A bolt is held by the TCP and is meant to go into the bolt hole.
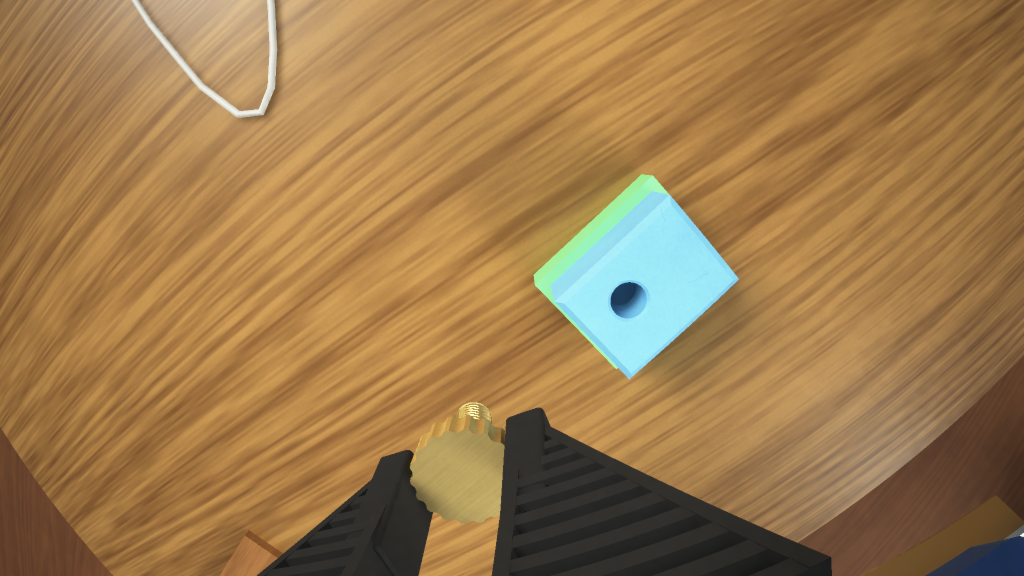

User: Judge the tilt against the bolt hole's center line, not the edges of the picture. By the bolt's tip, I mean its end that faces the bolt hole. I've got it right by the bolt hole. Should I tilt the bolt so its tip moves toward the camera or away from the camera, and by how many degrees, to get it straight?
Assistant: Tip toward the camera, 3°
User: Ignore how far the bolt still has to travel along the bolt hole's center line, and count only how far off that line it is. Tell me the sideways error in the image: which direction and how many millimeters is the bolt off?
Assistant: Left, 40.7 mm
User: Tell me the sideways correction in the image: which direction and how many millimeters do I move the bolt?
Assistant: Right, 40.7 mm
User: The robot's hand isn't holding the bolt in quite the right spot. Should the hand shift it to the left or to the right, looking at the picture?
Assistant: It should shift it to the right.
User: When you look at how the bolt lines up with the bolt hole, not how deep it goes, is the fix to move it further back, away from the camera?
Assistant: No
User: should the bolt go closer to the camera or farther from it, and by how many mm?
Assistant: closer to the camera, 11.9 mm
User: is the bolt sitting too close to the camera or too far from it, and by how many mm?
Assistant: too far from the camera, 11.9 mm
